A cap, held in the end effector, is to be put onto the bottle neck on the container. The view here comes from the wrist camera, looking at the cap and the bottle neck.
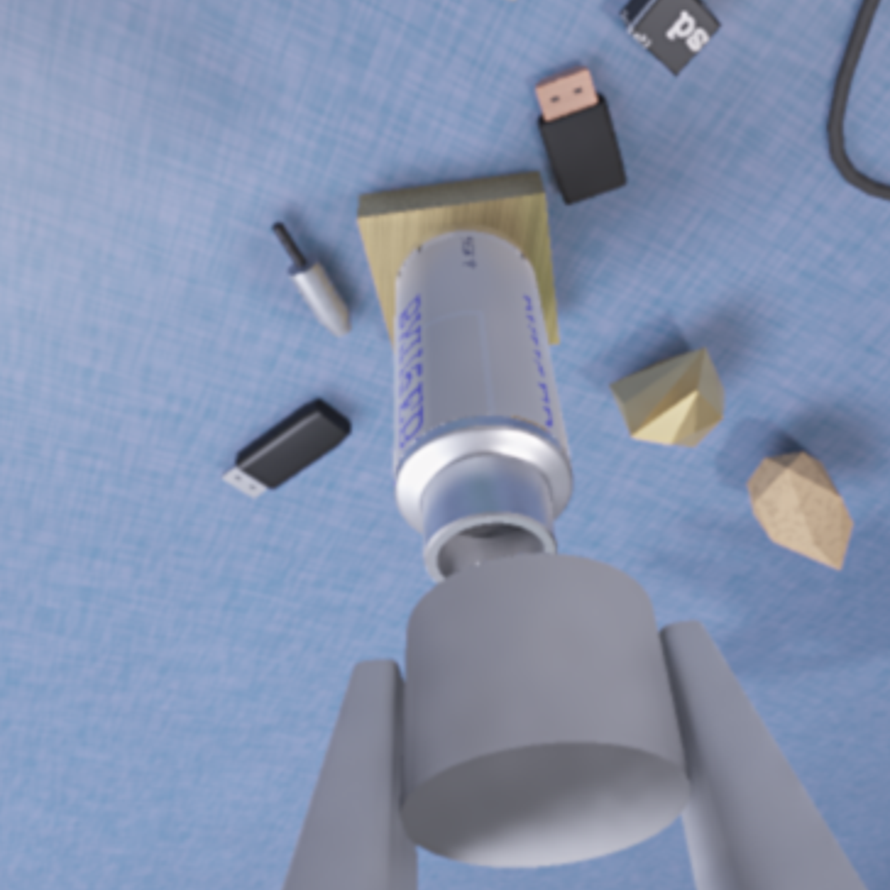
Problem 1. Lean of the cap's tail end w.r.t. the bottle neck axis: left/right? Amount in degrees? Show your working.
Leading end at (531, 629)
20 mm back along its center line: (543, 772)
If it were straight, that would be at (549, 771)
The difference has a component of 5.4 px left
At about 8.5 px/mm, that's 5.4 / 8.5 = 0.6 mm
Its tail end leans asin(0.6 / 20) = 2° that way, so its leading end points right
Answer: Left, 2°

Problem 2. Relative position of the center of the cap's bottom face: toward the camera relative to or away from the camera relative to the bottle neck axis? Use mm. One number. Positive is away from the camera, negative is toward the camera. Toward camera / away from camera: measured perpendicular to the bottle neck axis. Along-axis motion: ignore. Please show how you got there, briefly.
Leading end at (531, 629), bottle neck at (491, 559)
Gap along the axis ≈ 47.1 mm
Pushed straight on, it lands at (502, 401)
Its miss has a component of 154.5 px toward the camera
Scale that way ≈ 3.63 px/mm
Offset = 154.5 / 3.63 = 42.6 mm
Answer: -42.6

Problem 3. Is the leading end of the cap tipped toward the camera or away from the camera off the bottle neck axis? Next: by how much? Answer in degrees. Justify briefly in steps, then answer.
If it were straight, the cap would be seen about 56° from end-on
It's seen about 56° from end-on
Its tail end leans 56 - 56 = 0°
Answer: 0°

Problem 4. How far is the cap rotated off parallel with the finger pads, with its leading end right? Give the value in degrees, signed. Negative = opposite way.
+2

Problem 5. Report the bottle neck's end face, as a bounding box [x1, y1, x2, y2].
[426, 516, 555, 597]

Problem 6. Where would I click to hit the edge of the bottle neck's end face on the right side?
(555, 551)

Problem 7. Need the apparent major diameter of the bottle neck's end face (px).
129 px

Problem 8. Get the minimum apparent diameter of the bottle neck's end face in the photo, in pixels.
81 px

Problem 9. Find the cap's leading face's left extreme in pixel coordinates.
(407, 641)

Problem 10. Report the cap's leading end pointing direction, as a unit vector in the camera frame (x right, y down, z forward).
[-0.10, -0.71, 0.69]

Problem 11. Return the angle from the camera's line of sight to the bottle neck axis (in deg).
51°

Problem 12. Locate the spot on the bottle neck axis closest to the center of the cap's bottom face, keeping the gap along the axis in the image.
(512, 775)
